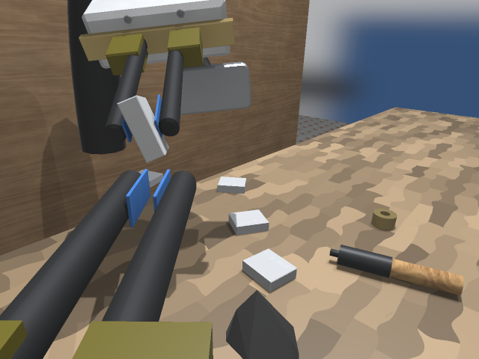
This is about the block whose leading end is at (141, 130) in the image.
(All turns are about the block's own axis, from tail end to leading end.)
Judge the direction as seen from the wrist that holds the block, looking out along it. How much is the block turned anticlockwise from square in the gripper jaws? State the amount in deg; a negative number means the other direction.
-16
